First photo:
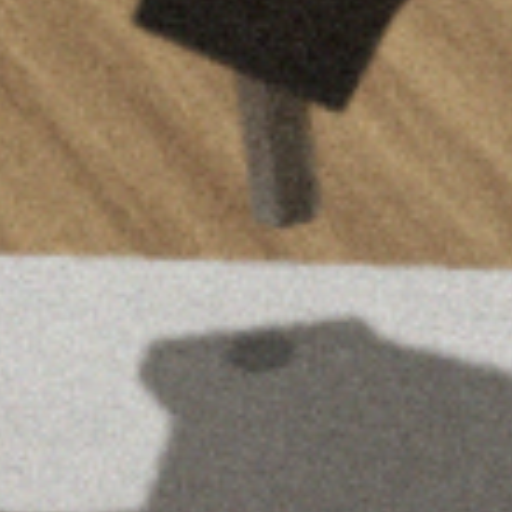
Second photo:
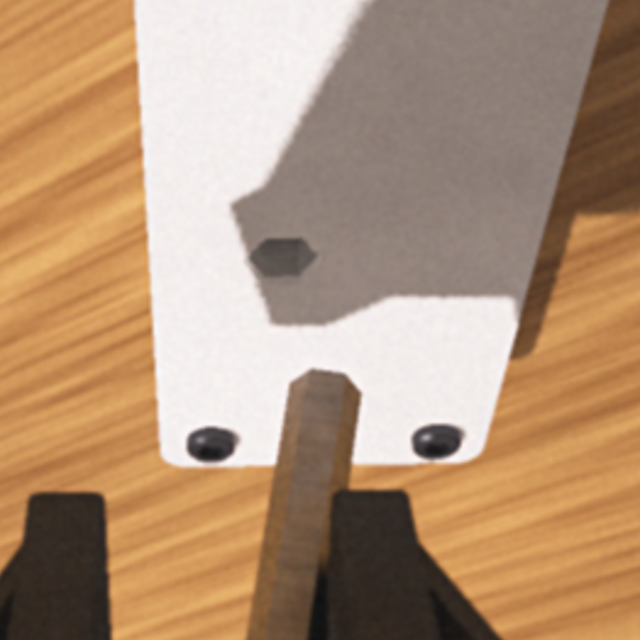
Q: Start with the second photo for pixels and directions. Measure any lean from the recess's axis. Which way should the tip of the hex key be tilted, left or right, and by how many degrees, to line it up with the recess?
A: Left, 11 degrees

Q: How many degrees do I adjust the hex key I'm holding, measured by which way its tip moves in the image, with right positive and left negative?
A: -11°

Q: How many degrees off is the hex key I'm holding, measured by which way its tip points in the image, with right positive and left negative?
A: 11°

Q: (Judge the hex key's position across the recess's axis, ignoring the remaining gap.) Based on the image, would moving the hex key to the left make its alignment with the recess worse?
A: No

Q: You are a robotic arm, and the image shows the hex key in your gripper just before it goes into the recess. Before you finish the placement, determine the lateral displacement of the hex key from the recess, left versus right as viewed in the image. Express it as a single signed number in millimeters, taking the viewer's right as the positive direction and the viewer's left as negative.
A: +3.3 mm

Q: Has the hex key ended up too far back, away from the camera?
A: No

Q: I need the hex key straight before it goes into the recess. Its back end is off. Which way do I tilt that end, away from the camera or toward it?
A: Toward the camera.

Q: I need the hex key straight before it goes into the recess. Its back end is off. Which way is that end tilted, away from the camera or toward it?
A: Away from the camera.
